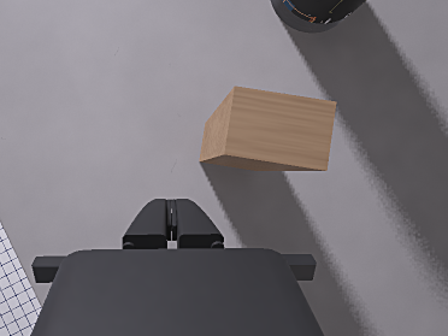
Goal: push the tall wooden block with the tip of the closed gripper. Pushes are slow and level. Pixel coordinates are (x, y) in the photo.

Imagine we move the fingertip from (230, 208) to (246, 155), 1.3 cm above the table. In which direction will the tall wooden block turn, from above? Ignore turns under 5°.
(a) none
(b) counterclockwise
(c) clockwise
b
